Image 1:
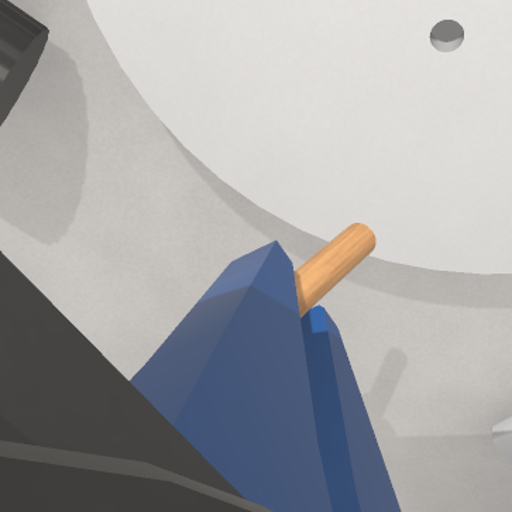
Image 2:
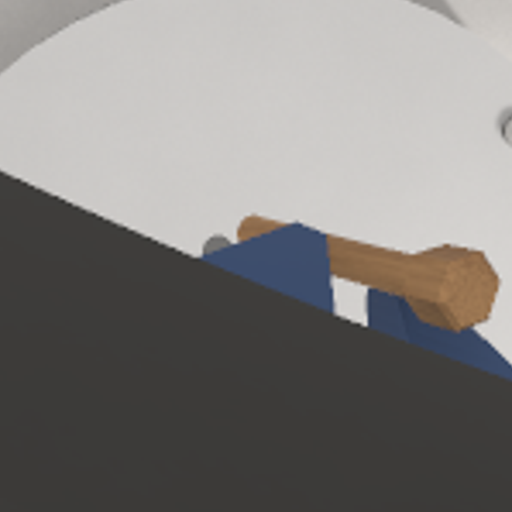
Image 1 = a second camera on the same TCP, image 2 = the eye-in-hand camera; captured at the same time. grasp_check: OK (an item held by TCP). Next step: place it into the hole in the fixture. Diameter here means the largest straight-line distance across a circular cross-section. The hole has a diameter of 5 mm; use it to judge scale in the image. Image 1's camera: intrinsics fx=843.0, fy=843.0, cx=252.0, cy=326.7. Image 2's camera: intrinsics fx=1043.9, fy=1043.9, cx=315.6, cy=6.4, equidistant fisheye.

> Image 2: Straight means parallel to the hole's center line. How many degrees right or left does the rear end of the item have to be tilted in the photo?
22° left.
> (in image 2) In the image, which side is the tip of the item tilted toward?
Left
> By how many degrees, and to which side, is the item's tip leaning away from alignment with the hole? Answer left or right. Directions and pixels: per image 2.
22 degrees, left
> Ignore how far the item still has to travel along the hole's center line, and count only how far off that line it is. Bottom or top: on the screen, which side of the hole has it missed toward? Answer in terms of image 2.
top
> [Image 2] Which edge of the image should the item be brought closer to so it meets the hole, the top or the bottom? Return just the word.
bottom
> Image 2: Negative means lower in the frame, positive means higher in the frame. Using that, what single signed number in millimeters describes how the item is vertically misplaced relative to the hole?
+12.7 mm
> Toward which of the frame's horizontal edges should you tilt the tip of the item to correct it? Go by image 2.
Toward the top edge
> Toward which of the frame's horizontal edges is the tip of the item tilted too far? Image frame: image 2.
Toward the bottom edge
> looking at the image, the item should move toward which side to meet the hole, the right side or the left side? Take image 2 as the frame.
the left side
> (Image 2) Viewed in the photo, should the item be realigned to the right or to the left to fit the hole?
Left
